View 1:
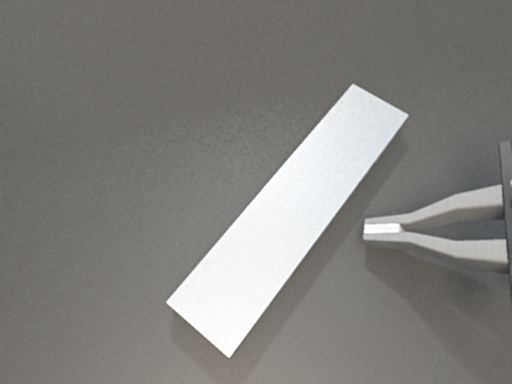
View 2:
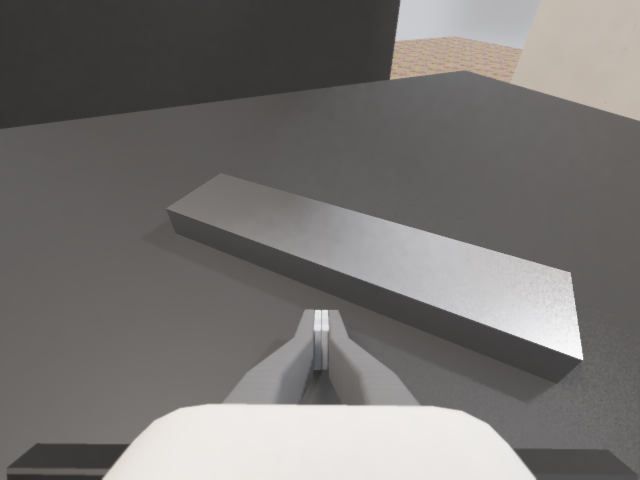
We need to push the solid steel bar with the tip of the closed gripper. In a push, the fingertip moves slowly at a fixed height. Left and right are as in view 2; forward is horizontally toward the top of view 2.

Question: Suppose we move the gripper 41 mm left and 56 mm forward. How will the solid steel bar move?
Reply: It slides, and turns clockwise by about 10° (seen from above).

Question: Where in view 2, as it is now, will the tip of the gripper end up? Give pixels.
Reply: [245, 236]
